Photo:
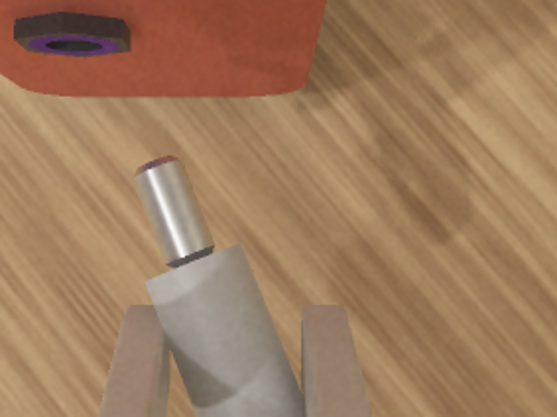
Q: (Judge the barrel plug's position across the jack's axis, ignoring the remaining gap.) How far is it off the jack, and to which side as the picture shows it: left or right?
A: 8.6 mm to the right

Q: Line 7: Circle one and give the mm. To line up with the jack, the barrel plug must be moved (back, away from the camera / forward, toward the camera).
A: Back, away from the camera, 4.3 mm

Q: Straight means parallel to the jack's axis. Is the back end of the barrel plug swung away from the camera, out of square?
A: No

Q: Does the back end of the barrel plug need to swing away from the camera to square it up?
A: Yes

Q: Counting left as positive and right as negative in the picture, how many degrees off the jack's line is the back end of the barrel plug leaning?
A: -21.6°

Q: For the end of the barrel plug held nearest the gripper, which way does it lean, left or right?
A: right

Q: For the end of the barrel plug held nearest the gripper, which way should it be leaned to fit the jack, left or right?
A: left
